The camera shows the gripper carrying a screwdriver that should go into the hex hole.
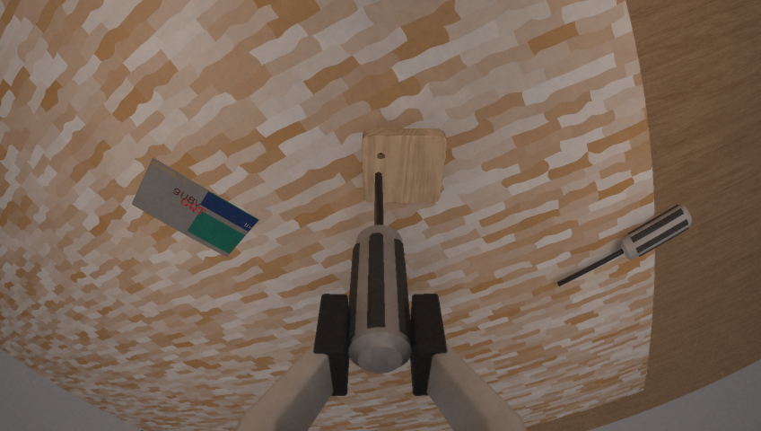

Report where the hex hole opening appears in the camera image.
(380, 156)
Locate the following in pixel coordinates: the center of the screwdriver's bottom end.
(378, 175)
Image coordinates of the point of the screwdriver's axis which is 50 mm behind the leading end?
(379, 225)
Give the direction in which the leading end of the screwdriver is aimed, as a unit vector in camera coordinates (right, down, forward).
[0.00, -0.53, 0.85]
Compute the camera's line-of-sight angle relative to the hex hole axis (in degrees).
35°
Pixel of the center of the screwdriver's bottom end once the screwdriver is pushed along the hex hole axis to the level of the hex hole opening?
(378, 158)
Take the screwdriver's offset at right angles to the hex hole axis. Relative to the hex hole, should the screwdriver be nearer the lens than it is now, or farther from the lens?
Nearer
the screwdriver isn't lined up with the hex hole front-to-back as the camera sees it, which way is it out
back, away from the camera
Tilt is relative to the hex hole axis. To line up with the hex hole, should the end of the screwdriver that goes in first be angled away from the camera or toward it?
toward
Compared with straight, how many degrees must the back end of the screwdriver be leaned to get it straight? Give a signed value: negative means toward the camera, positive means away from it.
+12°
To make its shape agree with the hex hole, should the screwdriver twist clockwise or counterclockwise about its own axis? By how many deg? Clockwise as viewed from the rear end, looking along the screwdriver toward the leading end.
Unclear from this view: somewhere between 28° clockwise and 11° counterclockwise. A closer look or another angle would help.
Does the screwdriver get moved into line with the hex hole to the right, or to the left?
right
